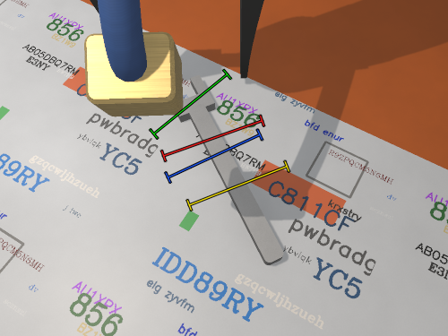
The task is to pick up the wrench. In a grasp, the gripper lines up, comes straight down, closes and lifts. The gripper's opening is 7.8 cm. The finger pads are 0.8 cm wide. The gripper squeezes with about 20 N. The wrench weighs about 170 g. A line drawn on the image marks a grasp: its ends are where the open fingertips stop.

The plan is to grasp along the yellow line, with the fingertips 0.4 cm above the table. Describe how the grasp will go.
It's held firmly, and lifts cleanly.
